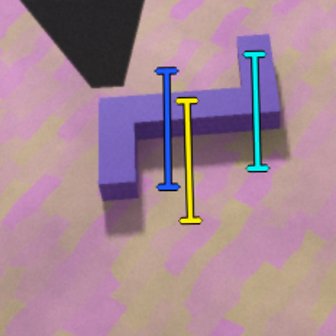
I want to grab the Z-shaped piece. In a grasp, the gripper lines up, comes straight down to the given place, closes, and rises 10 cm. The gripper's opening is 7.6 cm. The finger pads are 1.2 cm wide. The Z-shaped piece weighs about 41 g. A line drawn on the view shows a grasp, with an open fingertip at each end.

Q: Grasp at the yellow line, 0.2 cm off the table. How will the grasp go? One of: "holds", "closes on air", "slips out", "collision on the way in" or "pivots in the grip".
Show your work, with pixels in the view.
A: Open fingertips: (186, 100) and (190, 220)
Way in: clear.
The fingers overlap it by 1.3 cm from their tips.
Width at the pads: 1.7 cm
Once gripped, the pads press on it head-on.
Weight: about 41 g
Center of mass: (189, 113), 0.1 cm horizontally from the middle of where it's gripped
The pads can hold that.
Answer: holds
